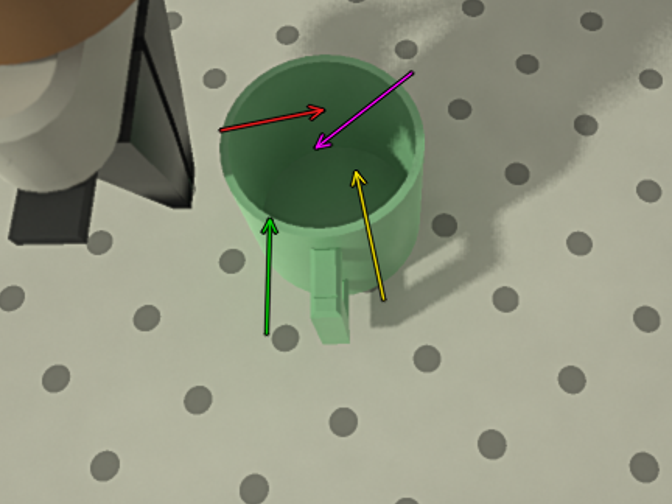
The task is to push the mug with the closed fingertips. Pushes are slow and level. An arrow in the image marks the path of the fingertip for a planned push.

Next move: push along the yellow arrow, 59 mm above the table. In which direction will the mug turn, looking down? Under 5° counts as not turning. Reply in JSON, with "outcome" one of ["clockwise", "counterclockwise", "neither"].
{"outcome": "counterclockwise"}
